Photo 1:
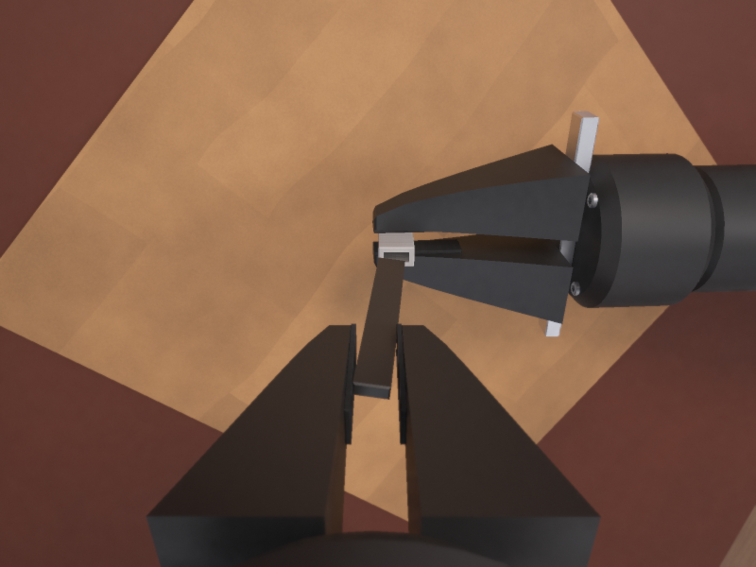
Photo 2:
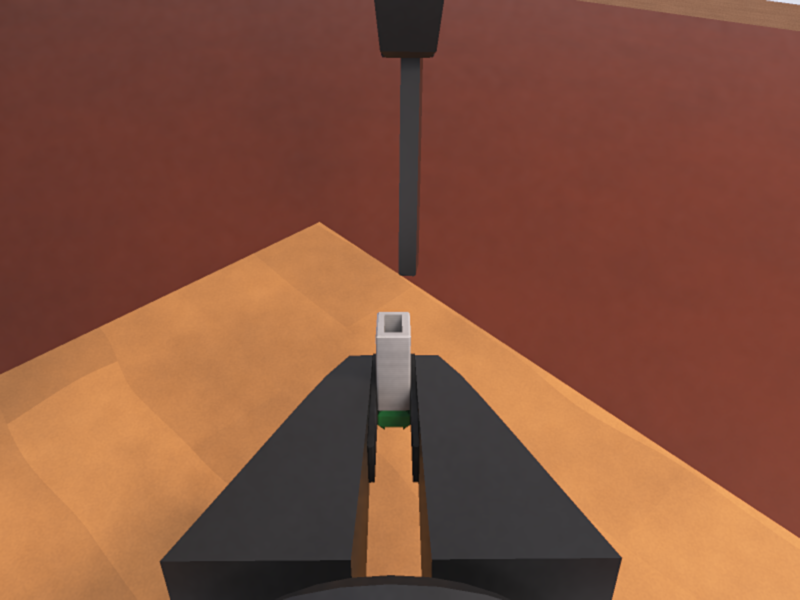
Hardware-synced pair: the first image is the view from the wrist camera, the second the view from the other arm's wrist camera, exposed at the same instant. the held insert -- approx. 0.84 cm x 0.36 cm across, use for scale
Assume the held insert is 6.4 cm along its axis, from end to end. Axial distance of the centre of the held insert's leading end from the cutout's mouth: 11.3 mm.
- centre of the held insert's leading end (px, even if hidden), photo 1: (391, 263)
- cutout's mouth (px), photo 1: (396, 257)
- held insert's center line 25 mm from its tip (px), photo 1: (385, 302)
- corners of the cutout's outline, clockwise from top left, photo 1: (383, 252), (409, 252), (409, 262), (383, 262)
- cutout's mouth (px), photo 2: (393, 323)
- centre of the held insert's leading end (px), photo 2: (408, 270)
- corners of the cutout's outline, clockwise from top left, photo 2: (384, 314), (402, 314), (402, 332), (383, 332)
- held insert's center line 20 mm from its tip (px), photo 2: (410, 174)
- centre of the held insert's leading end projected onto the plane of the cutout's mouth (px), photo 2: (408, 319)
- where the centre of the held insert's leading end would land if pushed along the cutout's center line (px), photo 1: (390, 248)
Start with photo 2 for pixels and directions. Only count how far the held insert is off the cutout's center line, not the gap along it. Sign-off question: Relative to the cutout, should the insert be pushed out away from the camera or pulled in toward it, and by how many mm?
In toward the camera, 2 mm
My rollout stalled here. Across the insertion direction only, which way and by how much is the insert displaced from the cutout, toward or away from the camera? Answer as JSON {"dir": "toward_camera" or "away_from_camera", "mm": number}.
{"dir": "away_from_camera", "mm": 2}
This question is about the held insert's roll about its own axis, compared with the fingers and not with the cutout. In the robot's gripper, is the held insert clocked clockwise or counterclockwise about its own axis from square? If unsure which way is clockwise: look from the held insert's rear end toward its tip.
clockwise
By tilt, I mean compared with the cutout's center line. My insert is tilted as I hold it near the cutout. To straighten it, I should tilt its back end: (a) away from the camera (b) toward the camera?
b
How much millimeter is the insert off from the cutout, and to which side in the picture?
3 mm to the right
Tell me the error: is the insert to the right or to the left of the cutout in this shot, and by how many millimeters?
To the right, 3 millimeters
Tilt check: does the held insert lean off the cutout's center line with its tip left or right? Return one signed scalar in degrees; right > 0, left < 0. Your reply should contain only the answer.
-1
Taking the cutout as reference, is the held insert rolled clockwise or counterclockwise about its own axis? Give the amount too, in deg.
6 degrees clockwise
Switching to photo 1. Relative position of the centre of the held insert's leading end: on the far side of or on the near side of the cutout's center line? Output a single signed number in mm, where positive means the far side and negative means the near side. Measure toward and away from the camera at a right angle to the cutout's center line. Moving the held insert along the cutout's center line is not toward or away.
-3
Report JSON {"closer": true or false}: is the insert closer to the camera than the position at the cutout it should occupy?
{"closer": true}
